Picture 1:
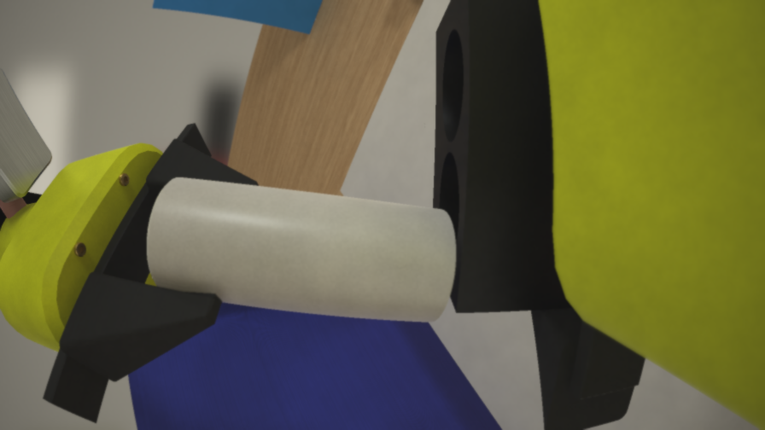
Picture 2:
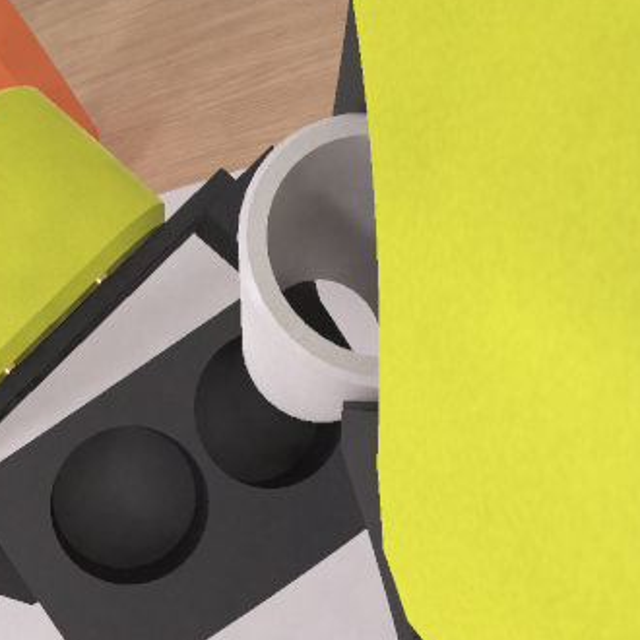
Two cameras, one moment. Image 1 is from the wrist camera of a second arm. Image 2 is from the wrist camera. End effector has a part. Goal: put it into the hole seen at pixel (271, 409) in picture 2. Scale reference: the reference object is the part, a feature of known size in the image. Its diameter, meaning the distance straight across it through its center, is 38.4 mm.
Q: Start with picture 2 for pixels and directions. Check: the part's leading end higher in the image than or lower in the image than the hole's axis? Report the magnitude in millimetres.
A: 13.3 mm higher
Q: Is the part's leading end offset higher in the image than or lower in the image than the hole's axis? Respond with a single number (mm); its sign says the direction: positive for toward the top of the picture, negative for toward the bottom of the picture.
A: 13.3
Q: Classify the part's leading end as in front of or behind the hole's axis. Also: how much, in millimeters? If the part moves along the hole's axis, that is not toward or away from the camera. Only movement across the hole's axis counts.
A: 14.6 mm behind
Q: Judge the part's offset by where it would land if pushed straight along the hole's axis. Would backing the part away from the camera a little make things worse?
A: Yes
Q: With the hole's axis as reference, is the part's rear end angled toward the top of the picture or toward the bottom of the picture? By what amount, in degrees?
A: 5° up
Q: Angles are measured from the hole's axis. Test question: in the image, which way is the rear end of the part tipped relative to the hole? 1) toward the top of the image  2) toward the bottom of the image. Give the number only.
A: 1
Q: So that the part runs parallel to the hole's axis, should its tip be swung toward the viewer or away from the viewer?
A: toward
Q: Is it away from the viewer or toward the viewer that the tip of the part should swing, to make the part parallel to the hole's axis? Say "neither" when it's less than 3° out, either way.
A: toward
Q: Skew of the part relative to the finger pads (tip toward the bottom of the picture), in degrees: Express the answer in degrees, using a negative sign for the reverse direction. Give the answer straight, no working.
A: 4
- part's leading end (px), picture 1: (433, 265)
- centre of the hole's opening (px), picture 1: (447, 208)
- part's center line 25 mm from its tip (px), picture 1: (360, 258)
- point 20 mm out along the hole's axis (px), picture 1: (389, 207)
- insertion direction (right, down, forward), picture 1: [1.00, 0.02, -0.02]
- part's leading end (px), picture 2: (320, 342)
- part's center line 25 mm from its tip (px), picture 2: (330, 324)
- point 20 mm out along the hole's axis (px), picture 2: (292, 407)
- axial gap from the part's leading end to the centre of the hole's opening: 4.9 mm
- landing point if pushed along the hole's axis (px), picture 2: (314, 343)
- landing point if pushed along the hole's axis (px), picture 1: (447, 265)
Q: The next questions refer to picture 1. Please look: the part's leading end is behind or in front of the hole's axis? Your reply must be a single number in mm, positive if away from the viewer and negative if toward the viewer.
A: -1.6
